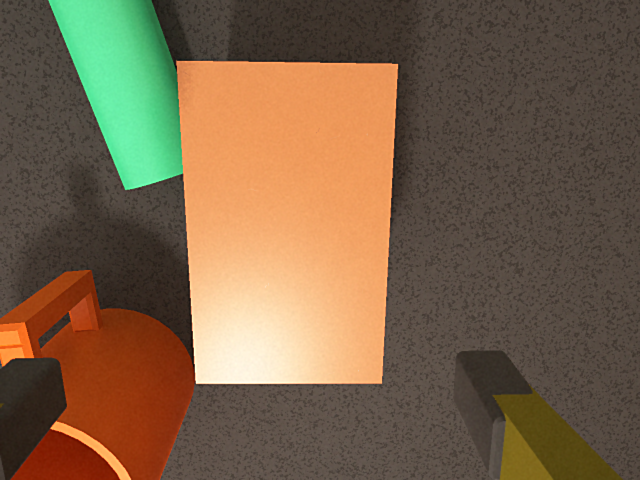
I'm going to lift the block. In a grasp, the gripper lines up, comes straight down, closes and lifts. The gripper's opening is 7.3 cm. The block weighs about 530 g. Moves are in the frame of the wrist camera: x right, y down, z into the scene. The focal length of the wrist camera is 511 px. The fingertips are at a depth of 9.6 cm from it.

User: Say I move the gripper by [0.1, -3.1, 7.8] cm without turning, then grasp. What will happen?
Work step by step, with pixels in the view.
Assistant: Open fingertips: [183, 226] and [397, 223]
Their height above the table: 7.5 cm
Way in: clear.
The fingers overlap it by 1.5 cm from their tips.
Width at the pads: 6.3 cm
Once gripped, the pads press on it head-on.
Weight: about 530 g
Center of mass: [293, 207], 0.1 cm horizontally from the middle of where it's gripped
The pads can hold that.
Answer: It's held firmly, and lifts cleanly.
